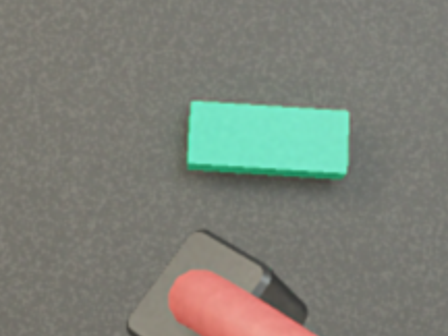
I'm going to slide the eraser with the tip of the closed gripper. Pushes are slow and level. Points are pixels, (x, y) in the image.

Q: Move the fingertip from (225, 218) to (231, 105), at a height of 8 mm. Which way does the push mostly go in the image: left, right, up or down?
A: up

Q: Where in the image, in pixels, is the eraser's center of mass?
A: (267, 140)

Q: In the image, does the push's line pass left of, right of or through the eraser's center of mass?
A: Left of it

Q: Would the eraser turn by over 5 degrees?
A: Yes.
